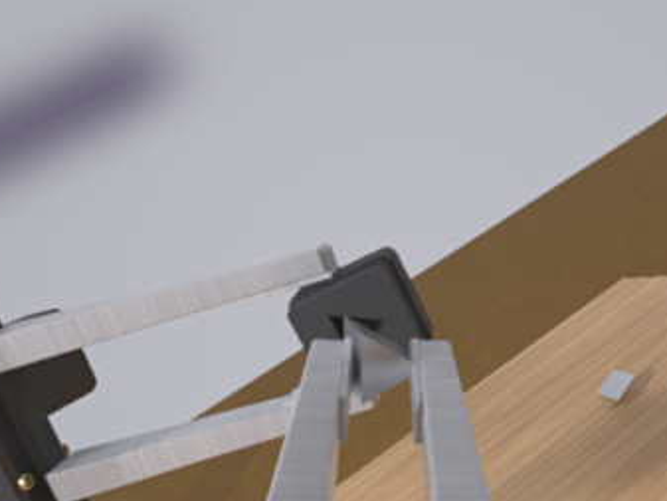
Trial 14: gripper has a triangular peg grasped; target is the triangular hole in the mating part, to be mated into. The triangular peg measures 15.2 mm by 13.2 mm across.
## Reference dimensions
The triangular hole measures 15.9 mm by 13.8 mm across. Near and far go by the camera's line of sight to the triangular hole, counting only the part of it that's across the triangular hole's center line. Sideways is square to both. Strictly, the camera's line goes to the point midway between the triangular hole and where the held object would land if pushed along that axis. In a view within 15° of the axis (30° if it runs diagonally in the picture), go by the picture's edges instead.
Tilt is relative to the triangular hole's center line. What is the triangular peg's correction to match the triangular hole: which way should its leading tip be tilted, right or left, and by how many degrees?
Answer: Right, 11 degrees
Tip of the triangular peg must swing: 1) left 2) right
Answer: 2
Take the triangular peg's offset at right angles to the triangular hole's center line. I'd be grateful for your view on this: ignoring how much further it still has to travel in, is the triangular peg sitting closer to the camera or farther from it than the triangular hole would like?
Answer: closer
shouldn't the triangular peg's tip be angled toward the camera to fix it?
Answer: yes
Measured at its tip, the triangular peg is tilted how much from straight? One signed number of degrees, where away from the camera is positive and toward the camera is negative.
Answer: +12°
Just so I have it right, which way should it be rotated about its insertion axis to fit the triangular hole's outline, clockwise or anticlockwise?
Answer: Anticlockwise
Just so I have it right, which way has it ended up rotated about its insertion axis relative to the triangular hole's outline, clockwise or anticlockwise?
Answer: Clockwise
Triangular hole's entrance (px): [356, 334]
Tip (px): [361, 345]
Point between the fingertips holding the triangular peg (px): [381, 358]
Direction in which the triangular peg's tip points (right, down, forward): [-0.21, -0.17, 0.96]
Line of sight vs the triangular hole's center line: 18°
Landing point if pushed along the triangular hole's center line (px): [367, 328]
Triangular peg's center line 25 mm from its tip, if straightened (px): [349, 380]
